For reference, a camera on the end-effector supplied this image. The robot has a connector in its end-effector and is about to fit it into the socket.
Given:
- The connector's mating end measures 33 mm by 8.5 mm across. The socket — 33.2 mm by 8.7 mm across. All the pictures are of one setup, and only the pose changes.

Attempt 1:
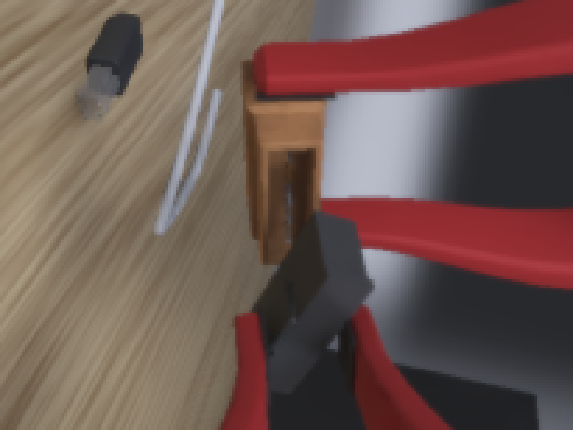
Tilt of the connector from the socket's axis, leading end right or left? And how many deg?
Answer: 1 deg left

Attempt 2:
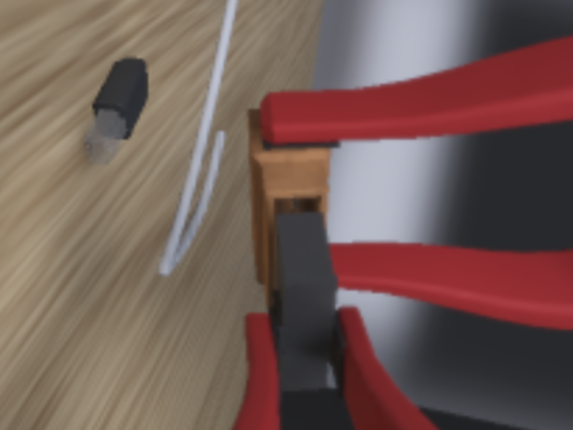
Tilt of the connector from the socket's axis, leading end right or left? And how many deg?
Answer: 0 deg

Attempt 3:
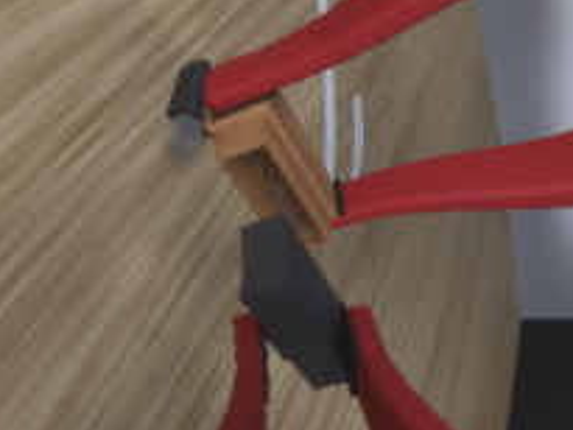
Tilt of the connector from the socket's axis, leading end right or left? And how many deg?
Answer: 2 deg right

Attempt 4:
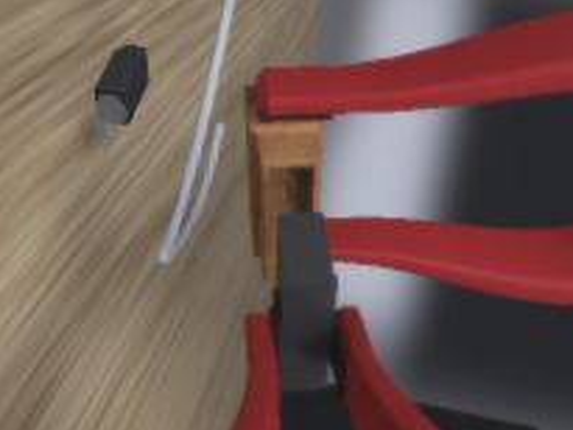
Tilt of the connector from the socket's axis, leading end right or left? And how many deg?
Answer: 0 deg

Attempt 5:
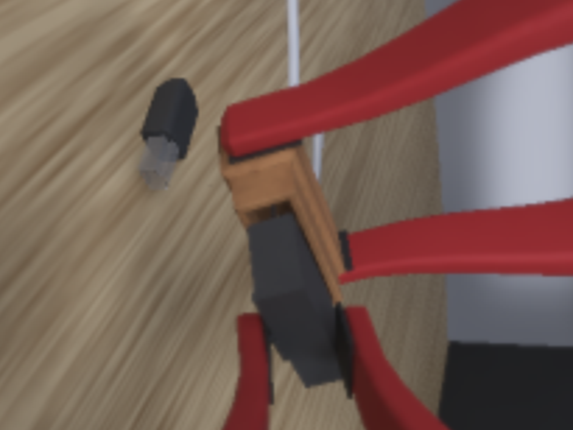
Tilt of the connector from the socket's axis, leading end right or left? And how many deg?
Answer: 0 deg

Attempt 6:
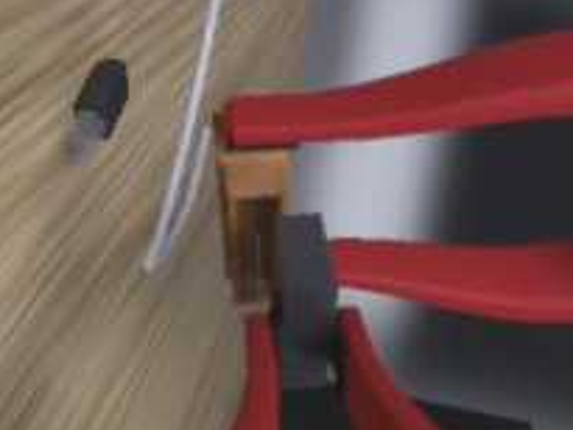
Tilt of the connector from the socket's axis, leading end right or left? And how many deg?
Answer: 1 deg left

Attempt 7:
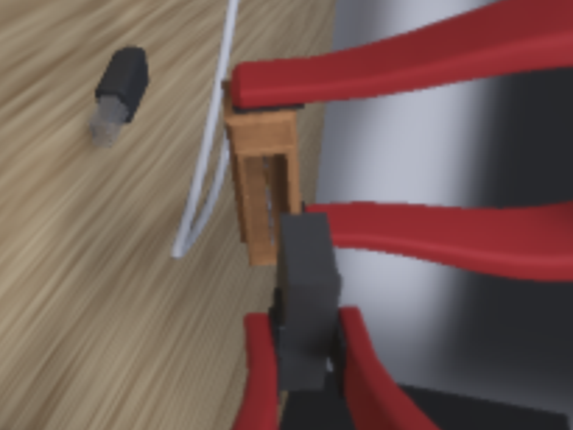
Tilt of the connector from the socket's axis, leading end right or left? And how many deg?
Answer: 0 deg

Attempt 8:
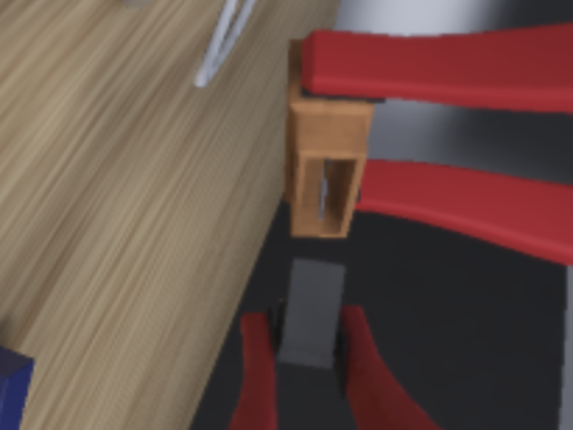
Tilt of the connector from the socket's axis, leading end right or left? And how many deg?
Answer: 8 deg right
